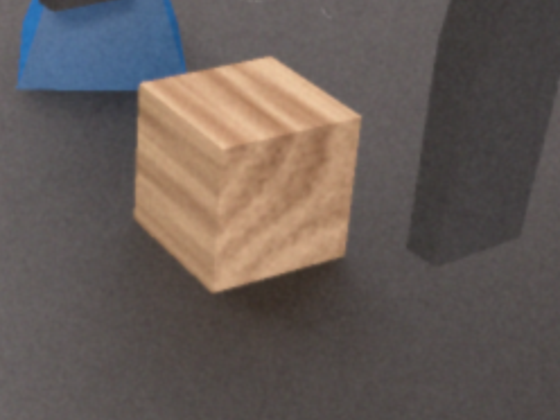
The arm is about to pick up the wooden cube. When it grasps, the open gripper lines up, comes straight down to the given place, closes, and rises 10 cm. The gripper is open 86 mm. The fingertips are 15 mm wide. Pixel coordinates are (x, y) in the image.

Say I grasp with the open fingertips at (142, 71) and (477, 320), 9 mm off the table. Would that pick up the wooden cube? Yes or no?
Yes
